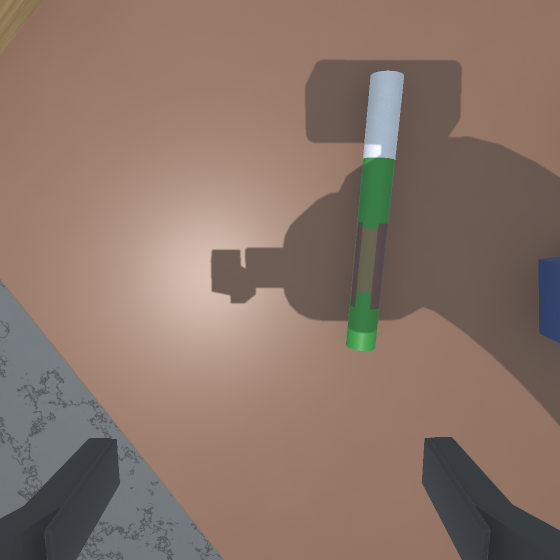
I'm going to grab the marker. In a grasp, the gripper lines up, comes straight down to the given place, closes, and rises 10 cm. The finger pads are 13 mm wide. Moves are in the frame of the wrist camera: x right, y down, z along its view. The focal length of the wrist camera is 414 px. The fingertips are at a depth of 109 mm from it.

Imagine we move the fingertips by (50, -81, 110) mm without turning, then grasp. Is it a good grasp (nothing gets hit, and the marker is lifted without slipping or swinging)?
Yes.
